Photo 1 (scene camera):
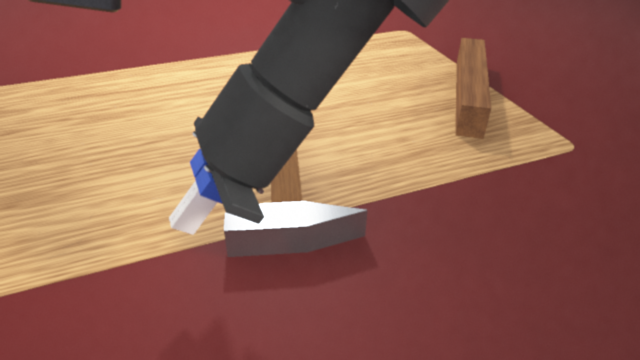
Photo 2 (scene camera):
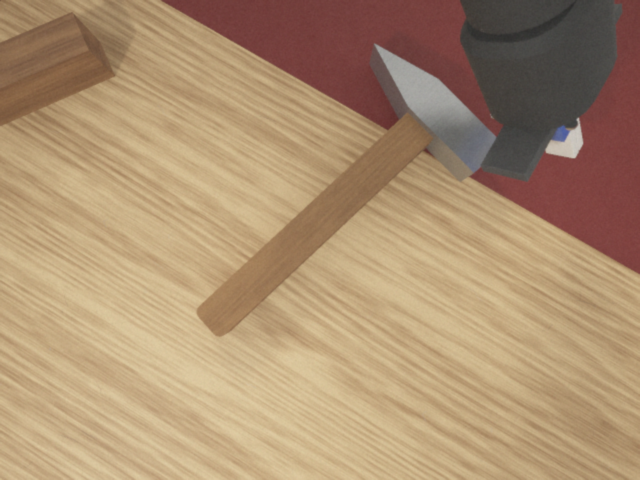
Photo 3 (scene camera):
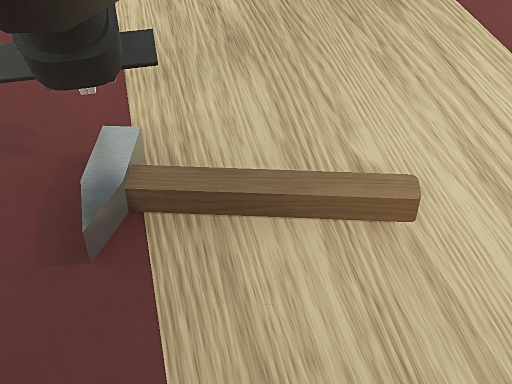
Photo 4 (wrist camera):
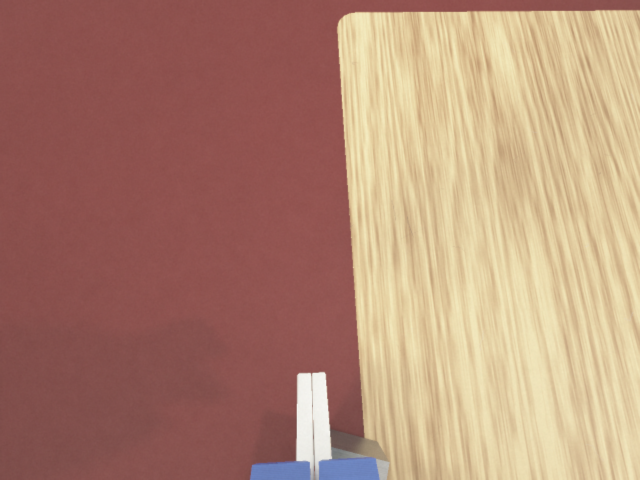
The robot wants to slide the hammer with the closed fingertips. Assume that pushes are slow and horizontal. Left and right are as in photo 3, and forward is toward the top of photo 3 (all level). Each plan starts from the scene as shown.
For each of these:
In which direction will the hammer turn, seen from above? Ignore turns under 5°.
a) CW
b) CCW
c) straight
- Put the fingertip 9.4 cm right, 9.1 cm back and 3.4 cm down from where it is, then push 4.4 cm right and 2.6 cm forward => b
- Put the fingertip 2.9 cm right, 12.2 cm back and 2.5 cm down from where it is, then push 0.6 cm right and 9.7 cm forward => b
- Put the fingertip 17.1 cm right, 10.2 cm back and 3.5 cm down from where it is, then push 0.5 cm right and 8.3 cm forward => b
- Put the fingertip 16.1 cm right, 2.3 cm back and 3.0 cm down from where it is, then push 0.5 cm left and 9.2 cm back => a
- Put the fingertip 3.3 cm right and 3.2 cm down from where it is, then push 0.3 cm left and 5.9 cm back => c
